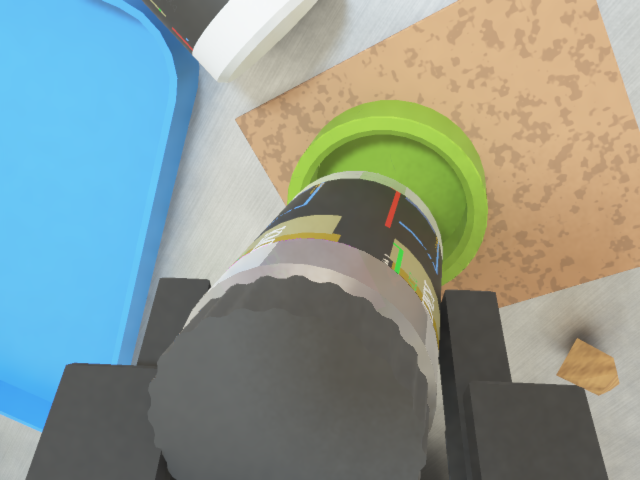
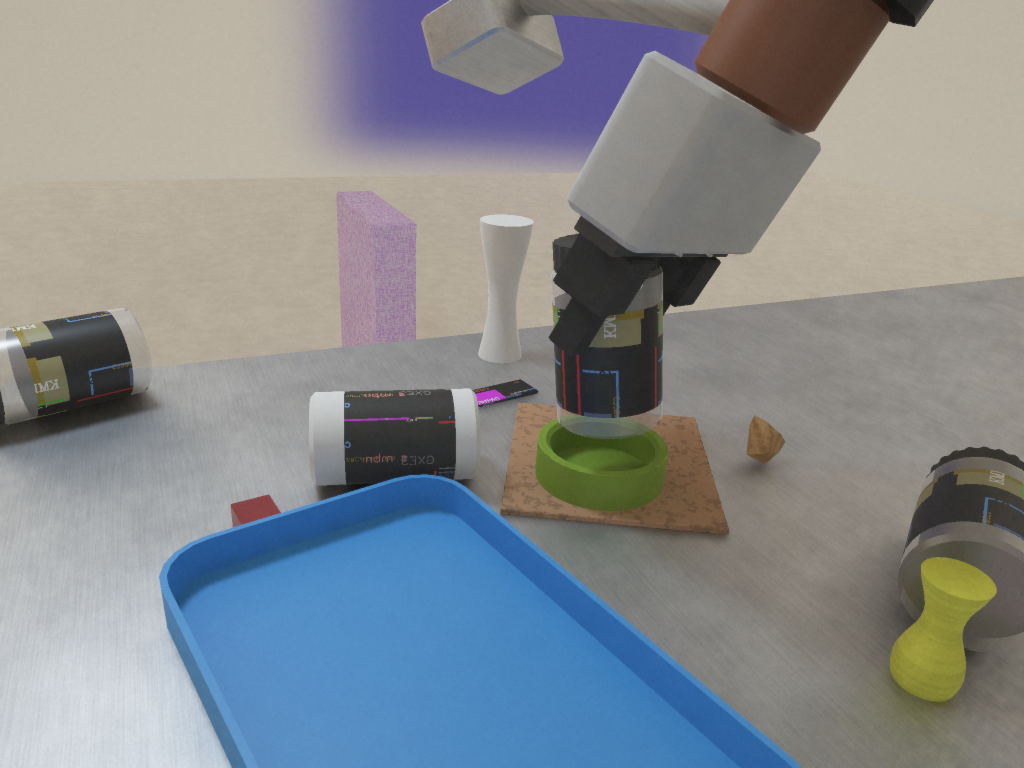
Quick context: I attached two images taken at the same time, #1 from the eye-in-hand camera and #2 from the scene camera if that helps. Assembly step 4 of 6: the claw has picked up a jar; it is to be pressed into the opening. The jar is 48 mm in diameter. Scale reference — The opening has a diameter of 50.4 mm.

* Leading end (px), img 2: (609, 419)
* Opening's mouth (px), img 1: (383, 215)
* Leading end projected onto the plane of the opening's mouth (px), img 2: (605, 448)
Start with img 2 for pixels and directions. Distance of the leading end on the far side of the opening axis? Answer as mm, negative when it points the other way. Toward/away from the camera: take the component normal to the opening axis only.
-6
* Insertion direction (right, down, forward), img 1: [0.22, -0.47, 0.86]
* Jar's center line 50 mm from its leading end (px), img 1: (323, 334)
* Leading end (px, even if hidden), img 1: (358, 249)
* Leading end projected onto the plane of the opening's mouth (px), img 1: (366, 226)
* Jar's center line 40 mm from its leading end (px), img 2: (607, 336)
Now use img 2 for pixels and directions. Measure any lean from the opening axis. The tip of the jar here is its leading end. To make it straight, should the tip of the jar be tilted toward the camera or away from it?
The tip should be tilted 3° away from the camera.
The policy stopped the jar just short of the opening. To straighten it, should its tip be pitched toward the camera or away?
Its tip should be pitched away from the camera.
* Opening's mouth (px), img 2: (602, 442)
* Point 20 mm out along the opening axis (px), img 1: (374, 245)
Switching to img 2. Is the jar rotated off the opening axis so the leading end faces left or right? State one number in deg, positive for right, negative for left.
7
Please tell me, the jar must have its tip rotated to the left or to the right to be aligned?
To the left.
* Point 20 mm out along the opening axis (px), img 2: (607, 404)
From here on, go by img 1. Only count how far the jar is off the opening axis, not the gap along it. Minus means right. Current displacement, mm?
4 mm
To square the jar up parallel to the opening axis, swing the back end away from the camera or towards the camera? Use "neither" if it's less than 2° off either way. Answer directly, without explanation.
Away
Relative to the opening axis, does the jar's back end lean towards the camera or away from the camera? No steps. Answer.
Towards
